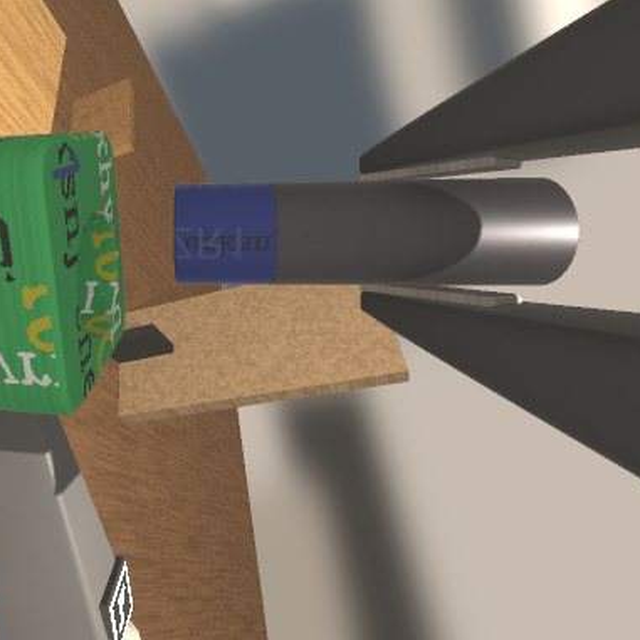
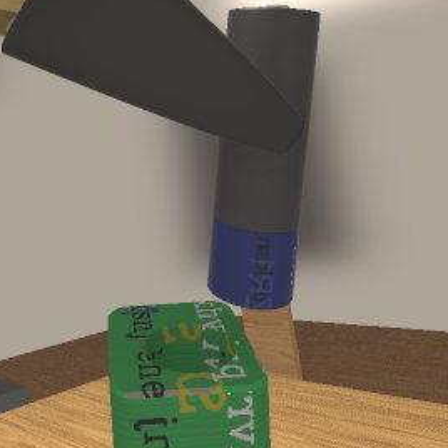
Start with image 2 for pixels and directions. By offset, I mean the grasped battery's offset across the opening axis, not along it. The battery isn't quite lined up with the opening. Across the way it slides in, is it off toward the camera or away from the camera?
away

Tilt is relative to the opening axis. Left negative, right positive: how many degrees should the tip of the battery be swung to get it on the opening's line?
6.8°

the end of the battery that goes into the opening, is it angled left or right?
left

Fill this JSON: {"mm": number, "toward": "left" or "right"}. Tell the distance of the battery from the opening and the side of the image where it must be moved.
{"mm": 15.6, "toward": "left"}

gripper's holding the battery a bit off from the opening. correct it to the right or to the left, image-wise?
to the left
